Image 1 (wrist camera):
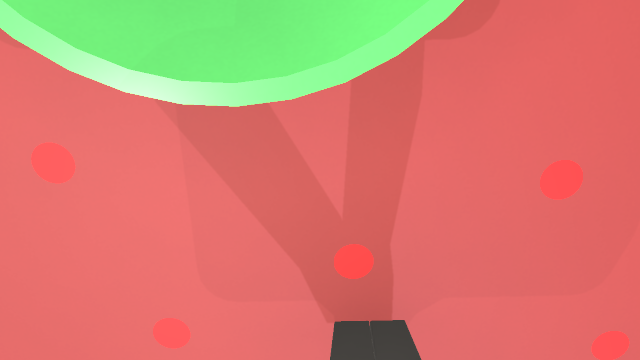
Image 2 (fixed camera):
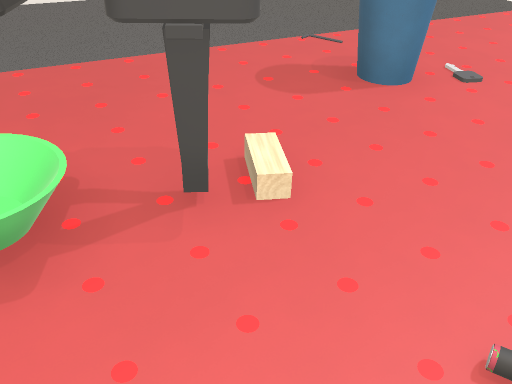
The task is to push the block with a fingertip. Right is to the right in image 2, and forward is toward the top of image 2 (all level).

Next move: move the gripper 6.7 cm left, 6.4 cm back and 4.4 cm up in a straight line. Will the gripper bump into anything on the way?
No
